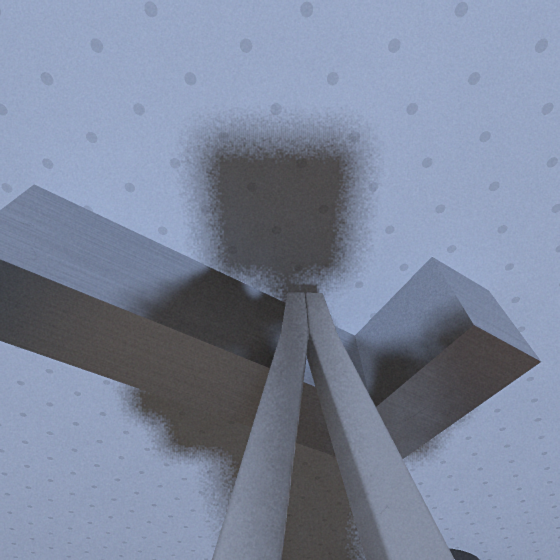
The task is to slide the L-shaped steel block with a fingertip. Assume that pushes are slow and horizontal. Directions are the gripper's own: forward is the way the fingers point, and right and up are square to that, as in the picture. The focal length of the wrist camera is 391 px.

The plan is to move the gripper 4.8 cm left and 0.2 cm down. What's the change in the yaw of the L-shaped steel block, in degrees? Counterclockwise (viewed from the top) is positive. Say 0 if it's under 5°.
14

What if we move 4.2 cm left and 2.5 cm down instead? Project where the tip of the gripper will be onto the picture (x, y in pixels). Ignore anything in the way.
(170, 364)

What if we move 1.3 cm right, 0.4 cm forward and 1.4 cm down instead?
(339, 332)

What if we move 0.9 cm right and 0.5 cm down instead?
(333, 319)

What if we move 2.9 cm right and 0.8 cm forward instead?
(396, 291)

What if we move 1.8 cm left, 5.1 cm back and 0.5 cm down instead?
(223, 496)

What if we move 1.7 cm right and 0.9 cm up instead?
(368, 283)
